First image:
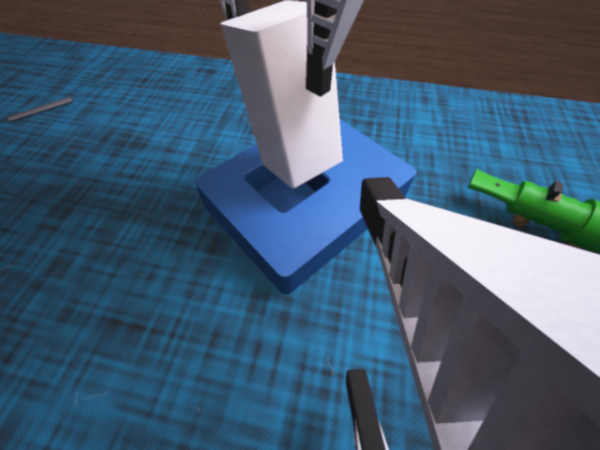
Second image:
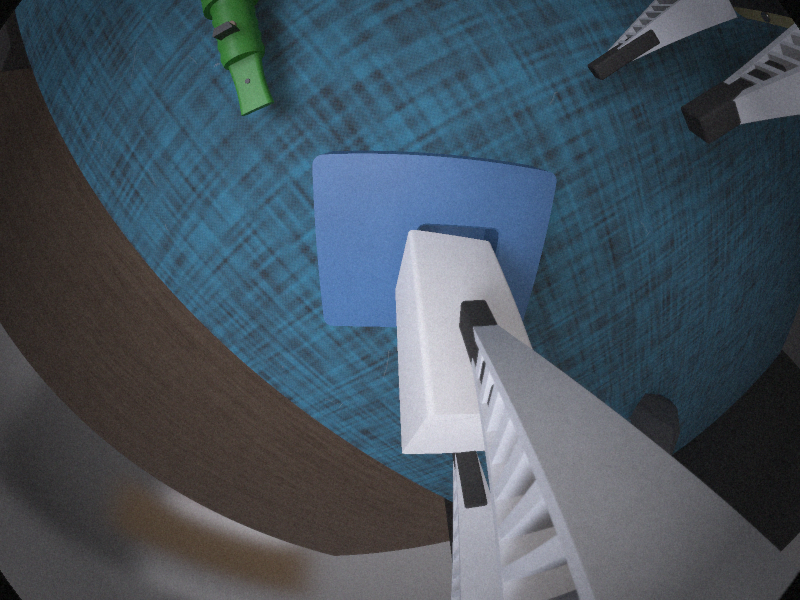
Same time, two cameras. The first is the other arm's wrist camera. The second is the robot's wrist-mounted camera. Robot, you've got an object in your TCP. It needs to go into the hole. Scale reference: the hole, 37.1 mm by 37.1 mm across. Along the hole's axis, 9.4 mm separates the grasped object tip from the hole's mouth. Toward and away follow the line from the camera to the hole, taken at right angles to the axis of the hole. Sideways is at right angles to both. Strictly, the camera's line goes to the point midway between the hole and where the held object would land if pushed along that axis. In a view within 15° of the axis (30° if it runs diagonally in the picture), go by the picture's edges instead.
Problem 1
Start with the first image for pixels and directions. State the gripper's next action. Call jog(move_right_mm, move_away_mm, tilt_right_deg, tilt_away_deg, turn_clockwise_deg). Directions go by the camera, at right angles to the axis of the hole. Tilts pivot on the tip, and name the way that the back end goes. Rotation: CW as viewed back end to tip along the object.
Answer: jog(-8.7, -3.6, 10, -11, -7)
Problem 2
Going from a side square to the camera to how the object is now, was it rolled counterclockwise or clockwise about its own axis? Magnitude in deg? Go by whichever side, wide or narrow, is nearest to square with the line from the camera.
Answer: counterclockwise, 28°
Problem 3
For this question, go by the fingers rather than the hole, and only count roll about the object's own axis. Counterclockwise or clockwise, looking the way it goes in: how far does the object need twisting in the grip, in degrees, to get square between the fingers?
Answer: counterclockwise, 12 degrees
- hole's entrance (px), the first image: (286, 177)
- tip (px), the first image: (301, 161)
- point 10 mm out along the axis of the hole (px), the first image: (285, 165)
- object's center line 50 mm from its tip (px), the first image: (283, 69)
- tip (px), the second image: (441, 268)
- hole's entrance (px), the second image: (456, 266)
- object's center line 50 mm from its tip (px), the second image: (461, 371)
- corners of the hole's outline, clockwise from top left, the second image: (418, 225), (500, 230), (486, 301), (413, 299)
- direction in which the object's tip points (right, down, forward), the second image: [-0.04, -0.72, 0.69]
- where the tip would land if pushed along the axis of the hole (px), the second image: (437, 259)
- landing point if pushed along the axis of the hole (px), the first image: (300, 173)
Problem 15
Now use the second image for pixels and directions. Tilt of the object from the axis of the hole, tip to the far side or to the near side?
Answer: near side
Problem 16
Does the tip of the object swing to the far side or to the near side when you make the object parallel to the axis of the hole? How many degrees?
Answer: far side, 13°
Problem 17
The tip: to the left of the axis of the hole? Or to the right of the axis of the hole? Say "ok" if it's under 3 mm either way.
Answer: left
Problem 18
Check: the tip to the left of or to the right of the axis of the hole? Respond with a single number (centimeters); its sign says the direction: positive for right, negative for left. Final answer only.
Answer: -0.66
